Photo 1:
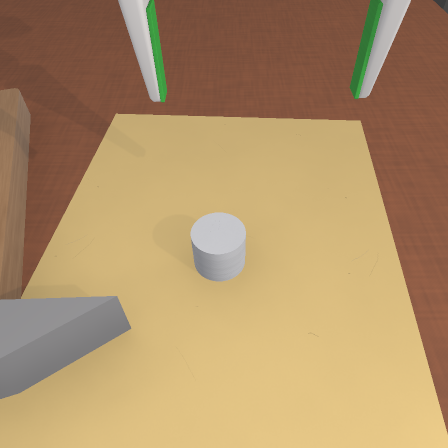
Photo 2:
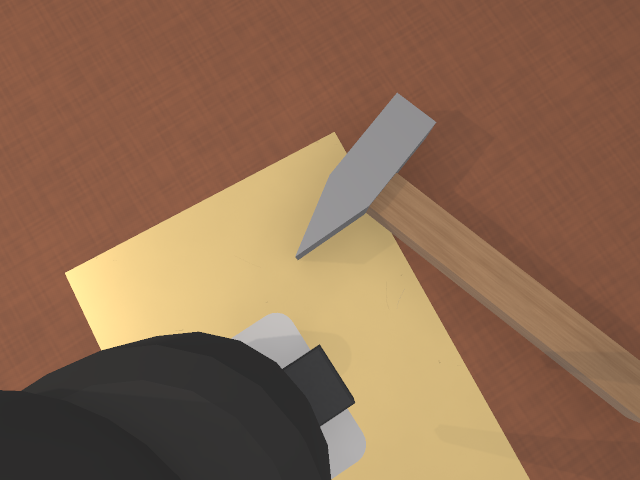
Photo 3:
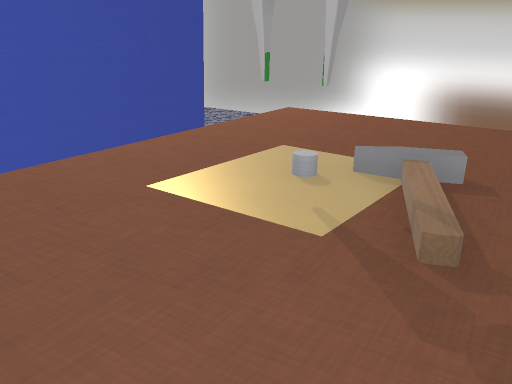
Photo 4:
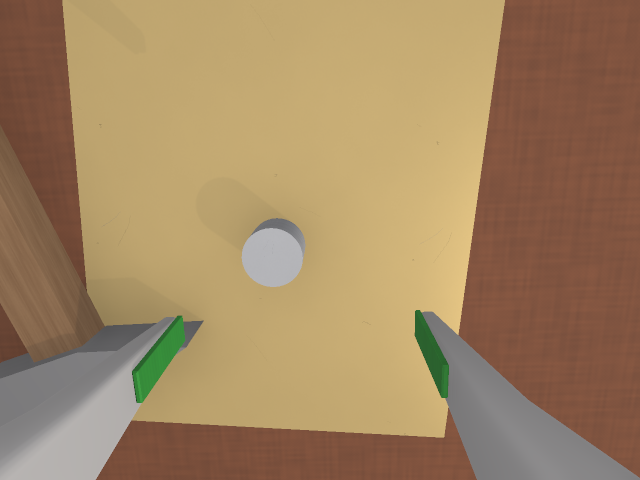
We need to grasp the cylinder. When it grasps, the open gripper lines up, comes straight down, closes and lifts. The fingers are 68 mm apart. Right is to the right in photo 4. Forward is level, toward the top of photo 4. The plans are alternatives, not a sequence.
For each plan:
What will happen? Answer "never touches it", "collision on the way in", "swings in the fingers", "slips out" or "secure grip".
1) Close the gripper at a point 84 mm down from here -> secure grip
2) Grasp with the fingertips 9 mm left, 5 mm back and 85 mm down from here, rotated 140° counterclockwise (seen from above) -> secure grip
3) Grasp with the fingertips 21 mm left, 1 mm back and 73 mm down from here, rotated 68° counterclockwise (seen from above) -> never touches it
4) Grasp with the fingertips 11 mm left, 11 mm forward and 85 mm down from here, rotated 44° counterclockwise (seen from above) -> secure grip
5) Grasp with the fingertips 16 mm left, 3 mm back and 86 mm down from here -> secure grip
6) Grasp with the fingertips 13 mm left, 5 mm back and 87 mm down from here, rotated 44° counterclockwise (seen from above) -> secure grip
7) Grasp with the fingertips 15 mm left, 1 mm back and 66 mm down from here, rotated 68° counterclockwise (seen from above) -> never touches it
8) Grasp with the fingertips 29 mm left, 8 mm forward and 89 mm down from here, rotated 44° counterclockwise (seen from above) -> slips out
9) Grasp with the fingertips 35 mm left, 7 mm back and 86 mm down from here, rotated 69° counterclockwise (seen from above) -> slips out
